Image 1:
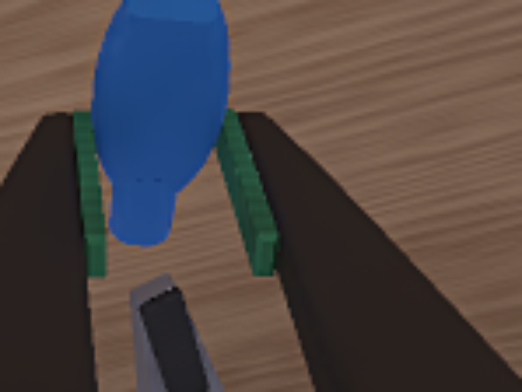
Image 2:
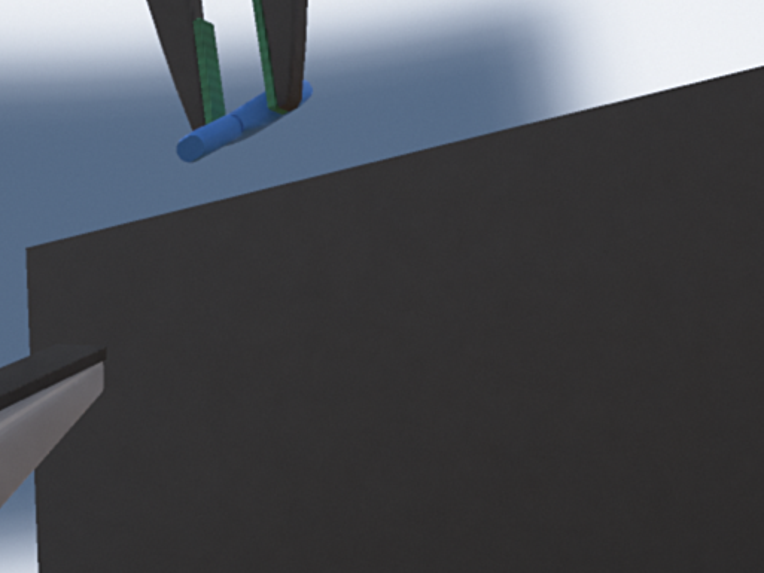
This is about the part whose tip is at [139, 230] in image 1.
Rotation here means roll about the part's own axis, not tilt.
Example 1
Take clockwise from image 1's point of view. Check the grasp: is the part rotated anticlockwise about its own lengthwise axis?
No
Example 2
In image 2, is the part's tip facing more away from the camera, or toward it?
Toward
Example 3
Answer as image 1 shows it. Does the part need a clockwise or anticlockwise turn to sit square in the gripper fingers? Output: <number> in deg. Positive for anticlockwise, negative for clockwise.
7
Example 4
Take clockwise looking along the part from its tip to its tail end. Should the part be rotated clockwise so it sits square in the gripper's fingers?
Yes
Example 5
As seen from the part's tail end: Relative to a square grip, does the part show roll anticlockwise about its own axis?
No
